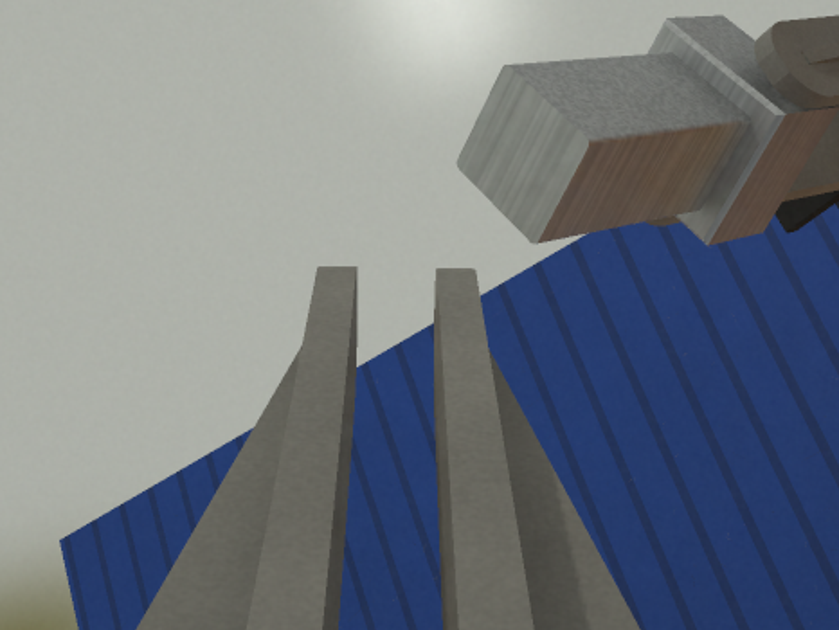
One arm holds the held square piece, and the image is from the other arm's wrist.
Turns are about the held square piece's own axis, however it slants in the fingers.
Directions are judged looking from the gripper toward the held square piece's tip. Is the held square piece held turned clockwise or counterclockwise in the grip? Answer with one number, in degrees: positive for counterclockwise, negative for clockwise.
-19.9
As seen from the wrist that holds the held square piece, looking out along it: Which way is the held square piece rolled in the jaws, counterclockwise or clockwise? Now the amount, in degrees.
Clockwise, 19.9 degrees
